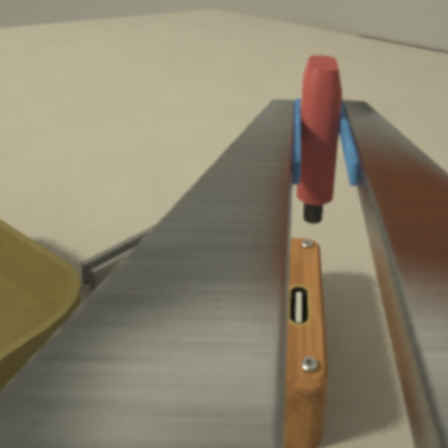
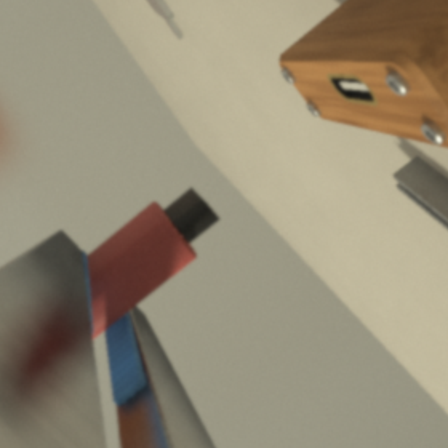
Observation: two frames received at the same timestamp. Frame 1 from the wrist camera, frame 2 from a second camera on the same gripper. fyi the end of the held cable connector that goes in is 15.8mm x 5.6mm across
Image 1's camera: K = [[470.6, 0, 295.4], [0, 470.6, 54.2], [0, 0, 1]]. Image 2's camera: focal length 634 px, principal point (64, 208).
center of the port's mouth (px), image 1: (299, 304)
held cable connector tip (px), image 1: (312, 208)
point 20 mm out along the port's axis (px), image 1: (303, 249)
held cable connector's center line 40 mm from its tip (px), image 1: (321, 79)
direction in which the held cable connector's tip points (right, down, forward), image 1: [-0.06, 0.97, 0.23]
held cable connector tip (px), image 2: (205, 202)
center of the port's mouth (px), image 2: (351, 89)
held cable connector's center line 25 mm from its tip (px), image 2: (110, 278)
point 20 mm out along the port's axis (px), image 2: (270, 153)
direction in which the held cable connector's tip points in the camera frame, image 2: [0.76, -0.64, -0.15]
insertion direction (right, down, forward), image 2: [0.76, -0.63, -0.15]
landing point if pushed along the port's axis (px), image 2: (354, 83)
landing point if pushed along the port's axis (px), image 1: (303, 312)
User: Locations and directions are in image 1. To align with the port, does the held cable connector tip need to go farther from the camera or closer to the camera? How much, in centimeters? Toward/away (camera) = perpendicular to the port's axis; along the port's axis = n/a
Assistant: farther, 0.3 cm
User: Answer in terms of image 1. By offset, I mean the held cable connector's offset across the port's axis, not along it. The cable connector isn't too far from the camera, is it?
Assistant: No, it isn't.
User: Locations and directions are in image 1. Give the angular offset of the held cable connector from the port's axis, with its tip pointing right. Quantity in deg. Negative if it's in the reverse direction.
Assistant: 0
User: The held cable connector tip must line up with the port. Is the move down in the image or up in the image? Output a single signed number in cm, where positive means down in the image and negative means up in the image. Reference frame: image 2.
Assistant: 0.0
